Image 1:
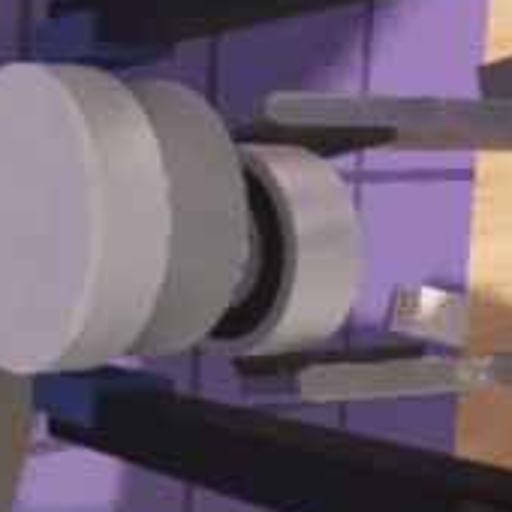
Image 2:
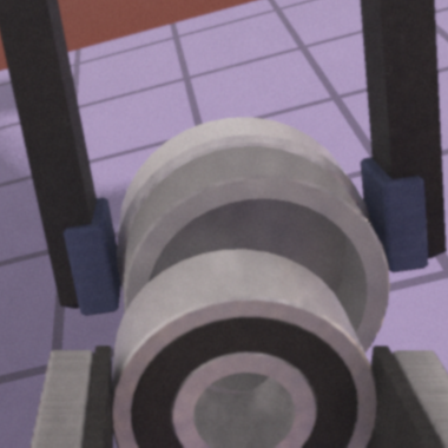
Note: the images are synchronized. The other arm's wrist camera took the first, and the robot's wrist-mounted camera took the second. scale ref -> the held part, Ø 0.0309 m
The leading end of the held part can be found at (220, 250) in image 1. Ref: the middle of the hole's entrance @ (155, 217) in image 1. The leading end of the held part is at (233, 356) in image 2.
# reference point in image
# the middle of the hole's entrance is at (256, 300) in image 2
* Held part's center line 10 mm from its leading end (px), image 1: (274, 249)
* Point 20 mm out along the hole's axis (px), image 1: (267, 216)
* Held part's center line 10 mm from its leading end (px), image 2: (242, 406)
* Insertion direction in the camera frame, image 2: [0.00, -0.34, 0.94]
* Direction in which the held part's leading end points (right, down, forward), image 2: [0.00, -0.34, 0.94]
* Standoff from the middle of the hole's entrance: 11.8 mm
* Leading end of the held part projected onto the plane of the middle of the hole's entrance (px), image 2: (223, 308)
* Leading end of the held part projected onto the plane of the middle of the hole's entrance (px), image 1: (152, 251)
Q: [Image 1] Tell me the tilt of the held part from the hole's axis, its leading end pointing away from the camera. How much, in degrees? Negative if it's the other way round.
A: 0
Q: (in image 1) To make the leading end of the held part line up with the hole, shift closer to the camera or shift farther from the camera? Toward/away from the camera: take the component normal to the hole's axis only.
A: Closer
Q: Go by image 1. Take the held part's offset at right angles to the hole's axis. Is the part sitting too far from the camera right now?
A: Yes
